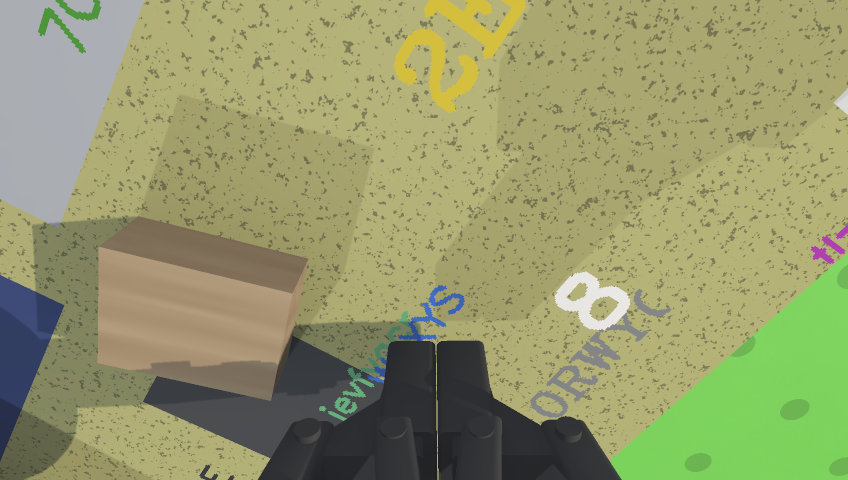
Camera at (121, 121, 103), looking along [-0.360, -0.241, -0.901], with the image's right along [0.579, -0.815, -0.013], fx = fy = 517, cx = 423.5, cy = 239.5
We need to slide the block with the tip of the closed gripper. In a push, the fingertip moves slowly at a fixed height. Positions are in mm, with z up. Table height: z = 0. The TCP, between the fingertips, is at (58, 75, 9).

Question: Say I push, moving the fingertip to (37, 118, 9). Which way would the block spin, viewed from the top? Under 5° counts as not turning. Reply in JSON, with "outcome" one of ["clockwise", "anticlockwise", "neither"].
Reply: {"outcome": "clockwise"}

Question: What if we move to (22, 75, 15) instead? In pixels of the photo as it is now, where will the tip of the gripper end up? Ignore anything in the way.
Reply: (349, 479)
